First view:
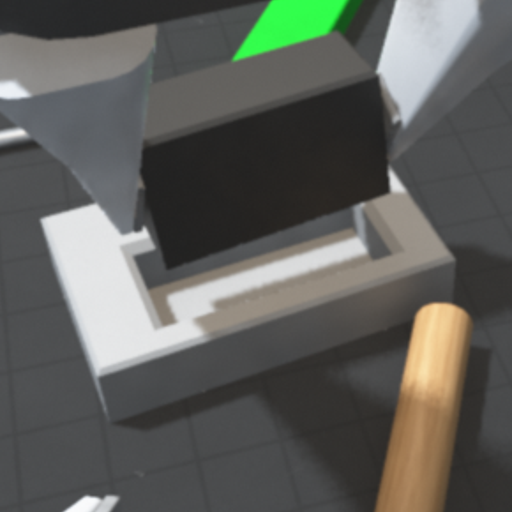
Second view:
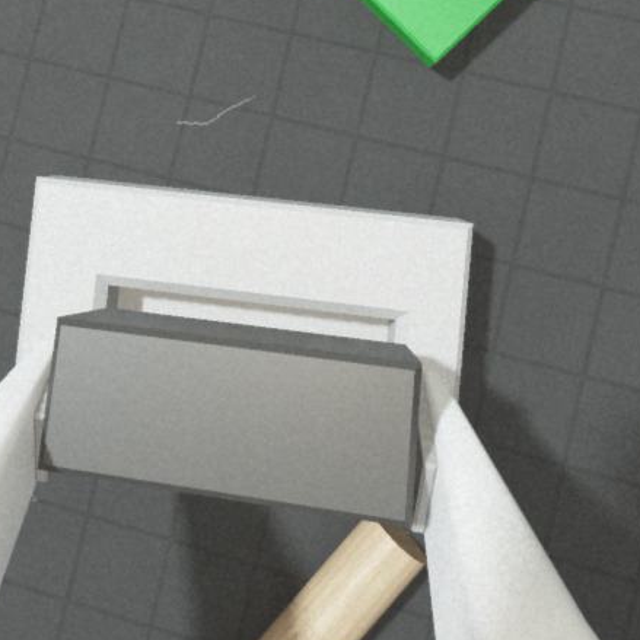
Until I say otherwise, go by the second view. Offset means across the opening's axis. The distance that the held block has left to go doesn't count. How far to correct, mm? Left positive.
1 mm
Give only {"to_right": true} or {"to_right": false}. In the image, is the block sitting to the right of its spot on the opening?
{"to_right": true}
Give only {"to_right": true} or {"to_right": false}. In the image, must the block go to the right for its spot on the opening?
{"to_right": false}
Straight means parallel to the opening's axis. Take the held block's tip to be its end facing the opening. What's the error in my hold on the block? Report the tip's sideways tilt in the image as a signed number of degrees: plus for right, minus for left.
2°
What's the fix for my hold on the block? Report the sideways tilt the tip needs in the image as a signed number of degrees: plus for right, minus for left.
-2°
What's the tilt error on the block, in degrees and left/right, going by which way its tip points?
2° right
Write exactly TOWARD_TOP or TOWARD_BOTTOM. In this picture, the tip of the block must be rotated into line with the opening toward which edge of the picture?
TOWARD_TOP
